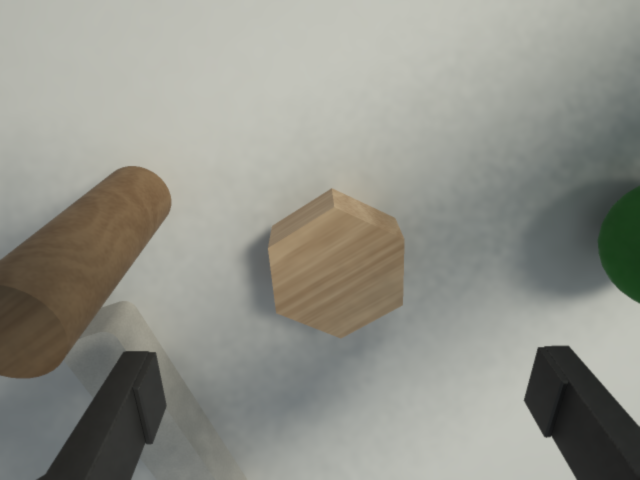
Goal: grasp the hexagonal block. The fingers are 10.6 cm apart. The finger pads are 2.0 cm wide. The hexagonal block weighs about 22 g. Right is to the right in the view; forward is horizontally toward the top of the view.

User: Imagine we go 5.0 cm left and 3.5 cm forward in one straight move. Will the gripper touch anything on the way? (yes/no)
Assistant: yes
